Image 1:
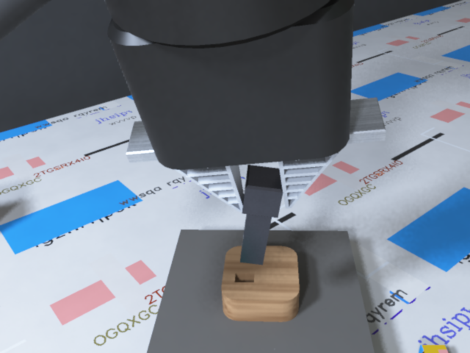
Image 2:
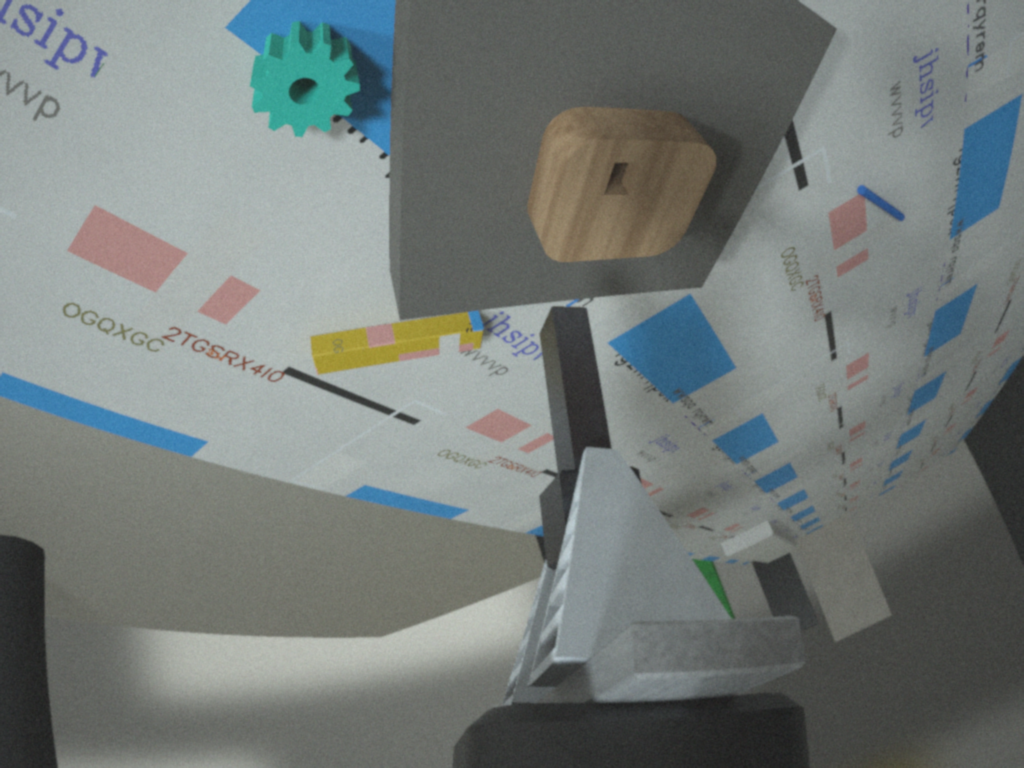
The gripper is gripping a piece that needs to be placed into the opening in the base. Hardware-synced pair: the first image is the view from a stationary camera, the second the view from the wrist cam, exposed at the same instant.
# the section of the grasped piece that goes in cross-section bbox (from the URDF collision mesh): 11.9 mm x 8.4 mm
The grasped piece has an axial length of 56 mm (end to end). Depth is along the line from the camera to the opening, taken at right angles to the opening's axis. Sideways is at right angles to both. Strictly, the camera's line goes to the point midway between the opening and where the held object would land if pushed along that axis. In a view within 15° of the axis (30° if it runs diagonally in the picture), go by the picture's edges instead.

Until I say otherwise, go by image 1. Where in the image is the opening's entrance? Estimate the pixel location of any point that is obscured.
(244, 277)
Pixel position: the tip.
(251, 258)
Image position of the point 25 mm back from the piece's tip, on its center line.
(257, 225)
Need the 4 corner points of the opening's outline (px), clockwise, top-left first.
(235, 272), (254, 273), (254, 282), (234, 282)
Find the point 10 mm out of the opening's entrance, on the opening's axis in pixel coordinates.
(244, 265)
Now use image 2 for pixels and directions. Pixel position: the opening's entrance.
(622, 179)
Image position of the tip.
(562, 318)
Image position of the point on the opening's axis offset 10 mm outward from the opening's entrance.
(635, 200)
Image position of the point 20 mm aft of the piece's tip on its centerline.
(574, 396)
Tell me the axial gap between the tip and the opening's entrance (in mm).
43
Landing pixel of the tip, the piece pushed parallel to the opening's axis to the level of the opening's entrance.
(511, 200)
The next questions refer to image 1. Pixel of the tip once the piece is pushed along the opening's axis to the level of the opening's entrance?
(253, 317)
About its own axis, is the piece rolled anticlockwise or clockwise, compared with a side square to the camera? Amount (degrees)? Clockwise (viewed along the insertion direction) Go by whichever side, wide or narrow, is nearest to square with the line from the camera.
4° anticlockwise
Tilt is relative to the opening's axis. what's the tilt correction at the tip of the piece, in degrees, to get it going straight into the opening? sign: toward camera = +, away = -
+9°
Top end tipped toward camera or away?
toward
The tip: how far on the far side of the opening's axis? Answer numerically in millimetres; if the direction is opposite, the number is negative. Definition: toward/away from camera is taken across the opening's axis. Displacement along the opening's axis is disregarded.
-33
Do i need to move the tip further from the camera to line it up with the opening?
Yes
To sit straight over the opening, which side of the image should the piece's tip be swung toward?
Right
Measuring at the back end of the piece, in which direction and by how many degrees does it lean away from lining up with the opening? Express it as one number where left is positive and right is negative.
-7°
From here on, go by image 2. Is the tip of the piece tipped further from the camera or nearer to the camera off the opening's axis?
Nearer
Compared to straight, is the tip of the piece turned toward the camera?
Yes
